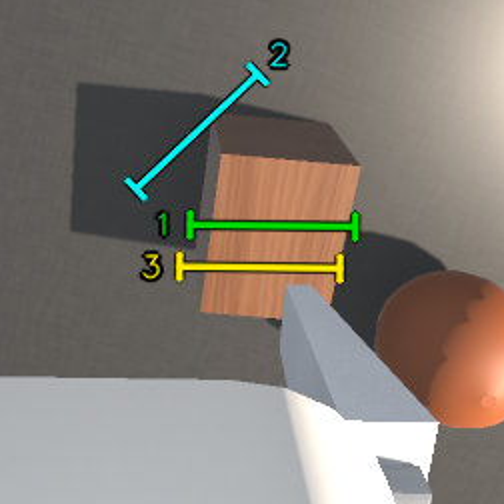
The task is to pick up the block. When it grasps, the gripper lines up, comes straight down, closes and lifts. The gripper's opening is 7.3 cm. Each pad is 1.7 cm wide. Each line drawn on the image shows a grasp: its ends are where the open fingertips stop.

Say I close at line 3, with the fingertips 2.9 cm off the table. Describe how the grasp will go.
It's held firmly, and lifts cleanly.
